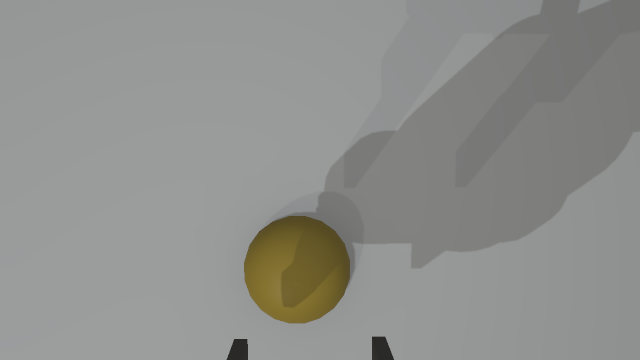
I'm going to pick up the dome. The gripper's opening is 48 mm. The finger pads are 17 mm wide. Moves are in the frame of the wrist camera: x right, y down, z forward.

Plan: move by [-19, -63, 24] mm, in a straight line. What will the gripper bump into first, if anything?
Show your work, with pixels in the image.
Path of the gripper's tip: [310, 358] to [268, 193]
Height above the table: 63 mm to 32 mm
Nothing is in the way.
Answer: Nothing

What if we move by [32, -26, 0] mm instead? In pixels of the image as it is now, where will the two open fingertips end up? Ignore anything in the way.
[331, 292] and [454, 291]

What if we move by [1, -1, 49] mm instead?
[267, 316] and [361, 314]

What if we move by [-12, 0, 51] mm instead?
[242, 315] and [335, 313]

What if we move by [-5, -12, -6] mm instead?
[231, 333] and [359, 330]

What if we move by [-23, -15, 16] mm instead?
[201, 307] and [313, 305]

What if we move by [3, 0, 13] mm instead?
[260, 345] and [373, 343]

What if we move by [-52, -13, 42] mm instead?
[157, 294] and [256, 293]
